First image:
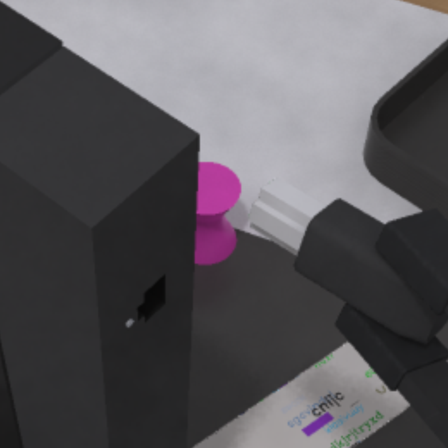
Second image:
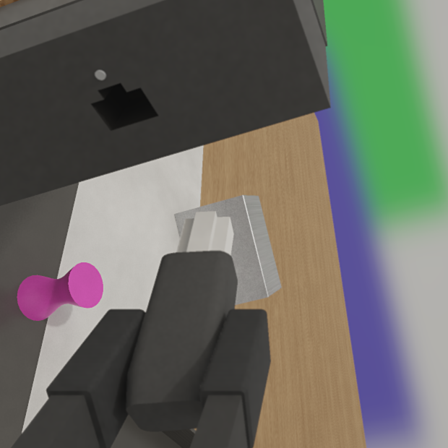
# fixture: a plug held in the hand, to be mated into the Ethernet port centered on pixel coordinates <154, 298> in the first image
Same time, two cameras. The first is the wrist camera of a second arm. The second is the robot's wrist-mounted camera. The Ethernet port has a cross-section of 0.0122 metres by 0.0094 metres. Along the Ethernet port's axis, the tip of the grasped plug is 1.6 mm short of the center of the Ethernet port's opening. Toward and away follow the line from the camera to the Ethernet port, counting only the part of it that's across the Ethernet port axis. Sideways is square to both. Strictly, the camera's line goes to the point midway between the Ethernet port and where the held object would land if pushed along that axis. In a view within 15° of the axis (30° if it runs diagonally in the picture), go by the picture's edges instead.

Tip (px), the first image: (262,201)
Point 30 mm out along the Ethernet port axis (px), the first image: (259,375)
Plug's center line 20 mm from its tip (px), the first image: (333,244)
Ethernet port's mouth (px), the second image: (125,109)
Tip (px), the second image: (210,225)
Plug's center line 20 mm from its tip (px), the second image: (197,286)
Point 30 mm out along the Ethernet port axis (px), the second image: (67,196)
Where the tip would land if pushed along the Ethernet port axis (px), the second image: (211,221)
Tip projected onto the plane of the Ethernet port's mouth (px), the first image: (257,198)
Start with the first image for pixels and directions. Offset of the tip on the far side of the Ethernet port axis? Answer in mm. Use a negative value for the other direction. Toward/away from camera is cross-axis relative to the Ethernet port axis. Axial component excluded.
16.5
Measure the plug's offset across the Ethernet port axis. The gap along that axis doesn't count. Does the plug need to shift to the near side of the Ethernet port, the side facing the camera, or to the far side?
near
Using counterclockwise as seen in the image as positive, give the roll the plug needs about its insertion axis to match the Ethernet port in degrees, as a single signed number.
17
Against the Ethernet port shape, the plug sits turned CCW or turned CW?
CW
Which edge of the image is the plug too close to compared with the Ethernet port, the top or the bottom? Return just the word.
top
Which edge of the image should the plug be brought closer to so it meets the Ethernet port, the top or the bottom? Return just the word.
bottom
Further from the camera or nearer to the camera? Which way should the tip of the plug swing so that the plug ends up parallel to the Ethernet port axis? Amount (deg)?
1 deg further
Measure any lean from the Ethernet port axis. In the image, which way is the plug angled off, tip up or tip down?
Tip down
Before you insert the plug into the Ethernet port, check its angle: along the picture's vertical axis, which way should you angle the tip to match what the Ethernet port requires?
Up
